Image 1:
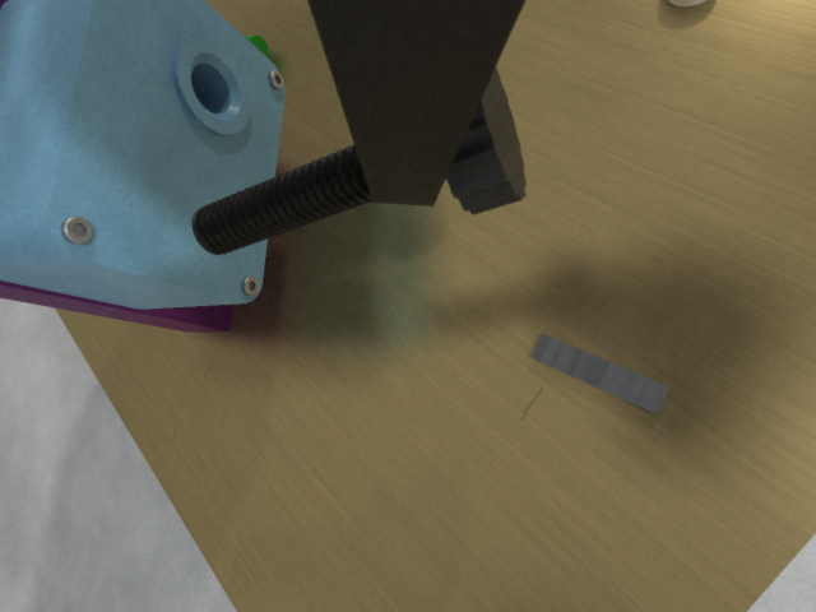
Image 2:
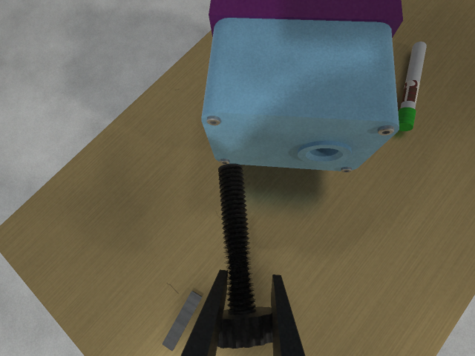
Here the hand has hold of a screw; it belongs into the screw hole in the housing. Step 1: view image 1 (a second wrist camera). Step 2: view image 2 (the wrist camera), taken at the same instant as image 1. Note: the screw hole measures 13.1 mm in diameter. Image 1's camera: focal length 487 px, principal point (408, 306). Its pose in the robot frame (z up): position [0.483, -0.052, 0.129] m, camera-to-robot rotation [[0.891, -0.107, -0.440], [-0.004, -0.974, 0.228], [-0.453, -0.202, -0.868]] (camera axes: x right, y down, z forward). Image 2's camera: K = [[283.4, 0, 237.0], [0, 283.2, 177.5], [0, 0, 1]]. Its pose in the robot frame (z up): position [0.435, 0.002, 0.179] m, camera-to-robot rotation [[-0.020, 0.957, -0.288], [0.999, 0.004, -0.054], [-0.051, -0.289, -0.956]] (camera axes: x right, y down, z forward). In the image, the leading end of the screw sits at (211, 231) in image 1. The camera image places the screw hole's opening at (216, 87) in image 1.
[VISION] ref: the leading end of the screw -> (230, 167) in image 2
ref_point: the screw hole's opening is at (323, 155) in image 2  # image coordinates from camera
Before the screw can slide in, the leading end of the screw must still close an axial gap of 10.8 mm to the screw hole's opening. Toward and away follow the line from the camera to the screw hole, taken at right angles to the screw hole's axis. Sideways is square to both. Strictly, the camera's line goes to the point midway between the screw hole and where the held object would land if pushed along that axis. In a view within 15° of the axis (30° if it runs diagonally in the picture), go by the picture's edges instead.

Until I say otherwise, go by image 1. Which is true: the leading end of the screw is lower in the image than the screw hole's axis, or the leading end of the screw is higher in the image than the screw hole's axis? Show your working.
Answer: Tip at (211, 231), screw hole at (216, 87)
Gap along the axis ≈ 10.8 mm
Pushed straight in, it lands at (180, 236)
Its miss has a component of 136.2 px toward the bottom of the picture
Scale that way ≈ 4.19 px/mm
Offset = 136.2 / 4.19 = 32.5 mm
=> Lower
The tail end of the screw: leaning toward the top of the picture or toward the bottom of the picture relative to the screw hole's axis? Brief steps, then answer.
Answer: Tip at (211, 231)
50 mm back along its center line: (395, 160)
If it were straight, that would be at (397, 203)
The difference has a component of 38.2 px toward the top of the picture
At about 5.34 px/mm, that's 38.2 / 5.34 = 7.2 mm
Its tail end leans asin(7.2 / 50) = 8° that way, so its tip points toward the bottom of the picture
=> Up
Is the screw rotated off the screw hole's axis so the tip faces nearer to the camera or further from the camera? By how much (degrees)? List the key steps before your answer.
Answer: If it were straight, the screw would be seen about 42° from end-on
It's seen about 47° from end-on
Its tail end leans 47 - 42 = 5° further from the camera, so its tip points nearer to the camera
=> 5 deg nearer
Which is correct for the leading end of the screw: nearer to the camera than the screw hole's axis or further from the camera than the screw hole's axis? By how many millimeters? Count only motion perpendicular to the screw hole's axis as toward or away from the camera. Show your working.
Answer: Image 1: tip at (211, 231), screw hole at (216, 87)
Image 2: tip at (230, 167), screw hole at (323, 155)
Let g be the gap along the axis, d the offset away from image 1's camera, and s the offset downward in image 1
s ≈ 32.5 mm
In image 1 it looks -15.1 mm out along the axis: 0.74 g + 0.67 d - 0.1 s = -15.1
In image 2 it looks 4.9 mm out along the axis: 0.93 g + 0.34 d + 0.15 s = 4.9
Solving: g = 10.9 mm, d = -29.7 mm
=> 29.7 mm nearer
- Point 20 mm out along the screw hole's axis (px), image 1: (273, 67)
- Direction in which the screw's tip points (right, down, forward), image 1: [-0.88, 0.21, 0.42]
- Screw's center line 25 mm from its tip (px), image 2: (234, 220)
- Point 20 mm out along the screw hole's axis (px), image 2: (323, 195)
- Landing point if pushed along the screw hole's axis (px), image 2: (232, 146)
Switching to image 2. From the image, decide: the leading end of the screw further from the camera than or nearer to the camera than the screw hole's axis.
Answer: Nearer
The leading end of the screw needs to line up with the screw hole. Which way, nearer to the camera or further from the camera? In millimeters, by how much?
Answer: 6.7 mm further
